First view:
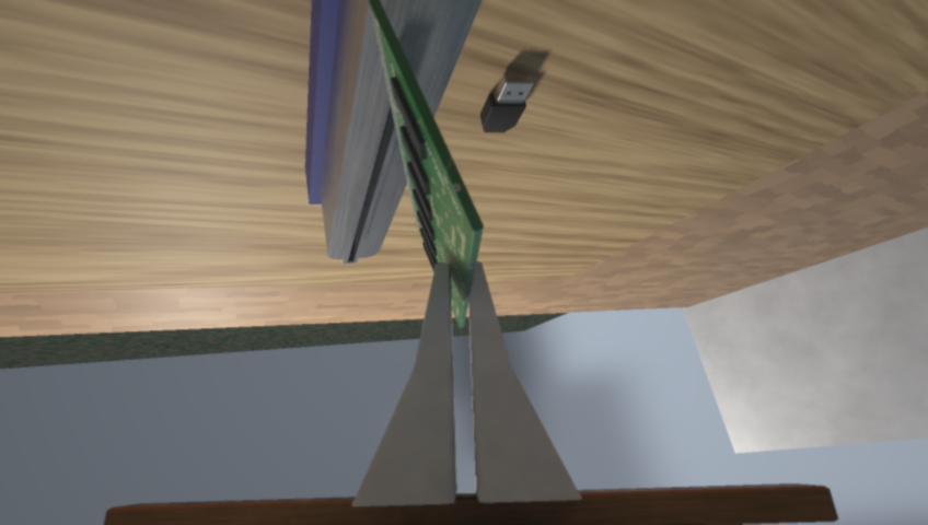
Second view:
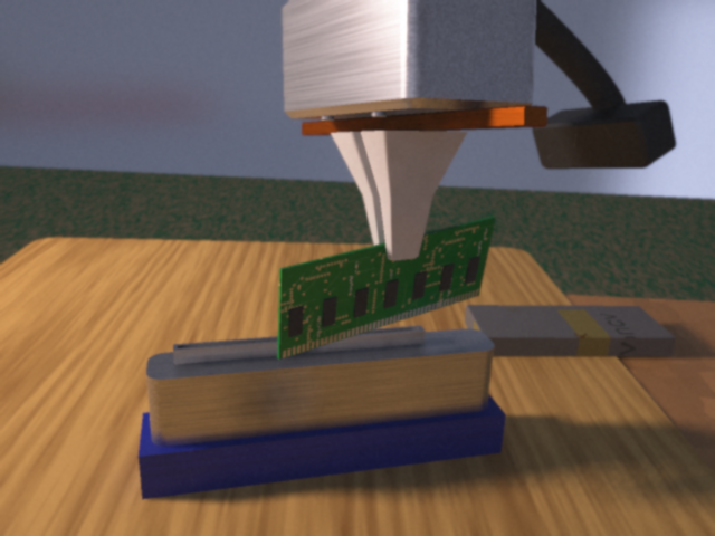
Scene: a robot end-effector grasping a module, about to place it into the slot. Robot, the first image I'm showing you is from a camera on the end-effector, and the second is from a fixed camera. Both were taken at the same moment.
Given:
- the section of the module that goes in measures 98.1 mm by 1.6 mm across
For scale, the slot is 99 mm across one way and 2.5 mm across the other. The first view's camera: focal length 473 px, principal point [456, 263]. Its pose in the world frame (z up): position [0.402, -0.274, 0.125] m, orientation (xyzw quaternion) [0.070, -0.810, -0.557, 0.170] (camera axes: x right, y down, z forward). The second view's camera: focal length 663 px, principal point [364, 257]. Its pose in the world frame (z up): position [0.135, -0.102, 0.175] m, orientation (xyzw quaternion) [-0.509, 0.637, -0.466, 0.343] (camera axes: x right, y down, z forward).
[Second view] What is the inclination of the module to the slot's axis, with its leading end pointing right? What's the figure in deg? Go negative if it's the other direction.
-2.7
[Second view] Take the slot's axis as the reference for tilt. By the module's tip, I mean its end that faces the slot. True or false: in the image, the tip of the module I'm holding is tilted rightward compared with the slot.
False
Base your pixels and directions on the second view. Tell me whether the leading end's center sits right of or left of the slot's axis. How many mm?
34 mm right
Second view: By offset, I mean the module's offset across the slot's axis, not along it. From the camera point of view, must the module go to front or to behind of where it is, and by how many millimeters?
To front, 4 mm
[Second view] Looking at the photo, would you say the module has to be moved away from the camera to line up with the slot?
No
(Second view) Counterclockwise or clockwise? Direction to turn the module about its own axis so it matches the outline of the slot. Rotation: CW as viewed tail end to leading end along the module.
Clockwise
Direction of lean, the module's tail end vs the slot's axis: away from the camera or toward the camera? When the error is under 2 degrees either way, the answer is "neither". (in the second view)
Toward
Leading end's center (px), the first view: [404, 155]
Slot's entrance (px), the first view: [367, 203]
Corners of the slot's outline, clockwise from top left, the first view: [391, 100], [402, 100], [354, 260], [347, 260]
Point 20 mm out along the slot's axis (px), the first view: [376, 262]
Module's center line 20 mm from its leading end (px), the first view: [434, 225]
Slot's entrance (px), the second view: [304, 337]
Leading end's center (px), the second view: [387, 324]
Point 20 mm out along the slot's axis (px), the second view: [304, 291]
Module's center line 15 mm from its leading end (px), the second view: [390, 294]
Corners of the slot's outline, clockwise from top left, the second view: [181, 345], [415, 327], [417, 329], [181, 348]
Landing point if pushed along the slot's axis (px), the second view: [386, 335]
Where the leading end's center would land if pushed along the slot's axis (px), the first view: [401, 139]
